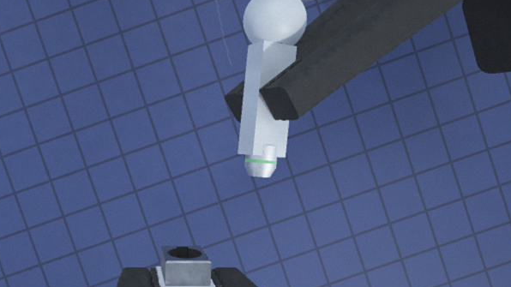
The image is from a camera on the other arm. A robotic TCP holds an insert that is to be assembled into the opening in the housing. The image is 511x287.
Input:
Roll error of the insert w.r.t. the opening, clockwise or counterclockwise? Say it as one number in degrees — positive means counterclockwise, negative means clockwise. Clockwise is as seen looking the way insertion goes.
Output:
19
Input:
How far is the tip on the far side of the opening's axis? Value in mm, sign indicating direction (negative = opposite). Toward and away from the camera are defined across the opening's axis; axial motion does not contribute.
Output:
10
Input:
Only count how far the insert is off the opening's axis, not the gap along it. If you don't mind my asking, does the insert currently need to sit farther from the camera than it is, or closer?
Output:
closer
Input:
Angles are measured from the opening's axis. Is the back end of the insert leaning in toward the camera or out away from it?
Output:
away
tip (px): (259, 176)
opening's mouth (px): (184, 253)
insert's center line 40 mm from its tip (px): (272, 40)
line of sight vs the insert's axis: 88°
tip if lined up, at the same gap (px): (186, 178)
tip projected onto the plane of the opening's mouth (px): (255, 248)
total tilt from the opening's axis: 6°
